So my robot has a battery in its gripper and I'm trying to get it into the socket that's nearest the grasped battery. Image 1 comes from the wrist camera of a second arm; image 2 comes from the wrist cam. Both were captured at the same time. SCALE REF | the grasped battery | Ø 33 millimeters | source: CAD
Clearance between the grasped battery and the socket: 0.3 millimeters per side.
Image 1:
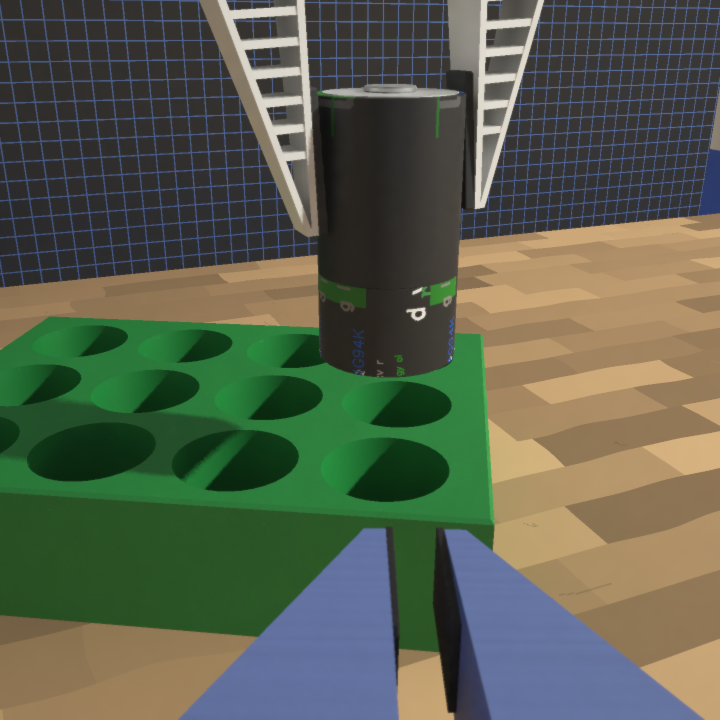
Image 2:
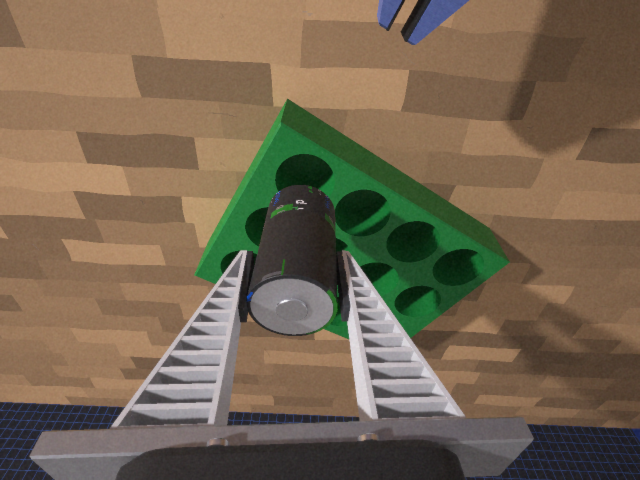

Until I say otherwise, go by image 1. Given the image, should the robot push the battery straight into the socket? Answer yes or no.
Yes. It's lined up and straight, so guide it straight in.
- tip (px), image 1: (386, 352)
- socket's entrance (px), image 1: (385, 467)
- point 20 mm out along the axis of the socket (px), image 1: (386, 397)
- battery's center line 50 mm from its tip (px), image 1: (389, 143)
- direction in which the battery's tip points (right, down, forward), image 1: [0.00, 0.93, 0.38]
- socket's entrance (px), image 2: (305, 181)
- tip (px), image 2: (301, 214)
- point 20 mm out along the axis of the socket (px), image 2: (303, 200)
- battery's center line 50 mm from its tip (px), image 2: (294, 286)
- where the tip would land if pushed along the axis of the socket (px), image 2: (305, 182)
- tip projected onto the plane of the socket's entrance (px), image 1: (385, 467)
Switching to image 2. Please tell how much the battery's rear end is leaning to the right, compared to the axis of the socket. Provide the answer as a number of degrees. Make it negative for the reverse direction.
0
